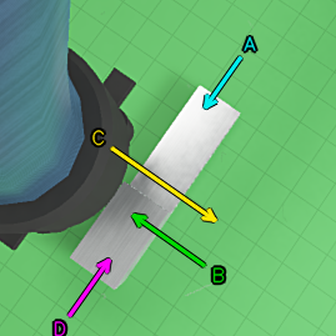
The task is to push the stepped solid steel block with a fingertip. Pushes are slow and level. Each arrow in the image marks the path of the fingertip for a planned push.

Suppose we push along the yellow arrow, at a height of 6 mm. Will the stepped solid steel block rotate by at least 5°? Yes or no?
Yes
